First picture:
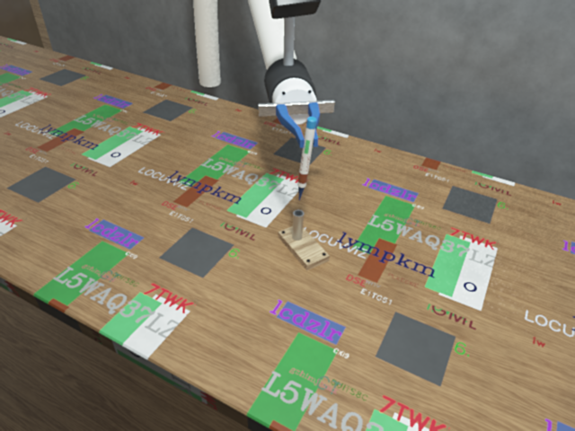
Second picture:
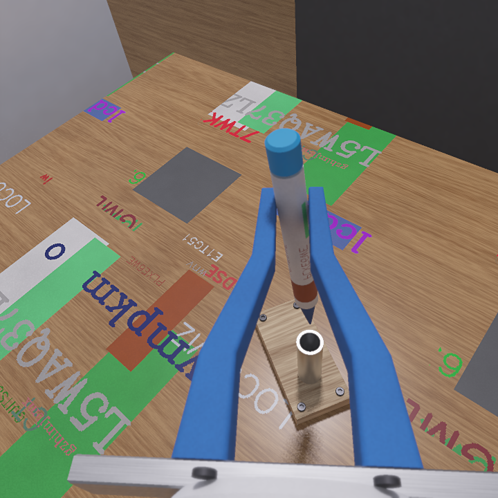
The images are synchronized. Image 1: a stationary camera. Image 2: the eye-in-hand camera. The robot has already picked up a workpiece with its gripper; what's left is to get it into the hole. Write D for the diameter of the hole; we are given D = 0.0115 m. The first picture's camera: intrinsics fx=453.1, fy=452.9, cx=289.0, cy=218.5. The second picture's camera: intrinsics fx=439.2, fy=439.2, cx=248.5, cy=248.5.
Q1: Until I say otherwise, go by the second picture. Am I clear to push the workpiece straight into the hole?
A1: Not yet. Tilt the workpiece's rear end 4 degrees right, pivoting on its bottom. Then push it straight in.
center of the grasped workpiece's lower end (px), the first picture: (299, 200)
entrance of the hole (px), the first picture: (298, 213)
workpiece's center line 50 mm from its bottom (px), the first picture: (304, 167)
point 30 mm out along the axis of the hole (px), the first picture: (299, 194)
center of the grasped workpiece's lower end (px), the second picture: (310, 323)
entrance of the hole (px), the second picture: (309, 342)
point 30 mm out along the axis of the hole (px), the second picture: (310, 314)
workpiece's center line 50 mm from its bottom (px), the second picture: (301, 266)
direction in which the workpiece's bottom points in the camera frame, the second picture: [0.18, 0.60, 0.78]
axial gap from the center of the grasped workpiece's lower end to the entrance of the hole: 21 mm
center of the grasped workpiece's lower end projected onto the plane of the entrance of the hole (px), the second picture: (310, 342)
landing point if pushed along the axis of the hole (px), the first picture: (298, 213)
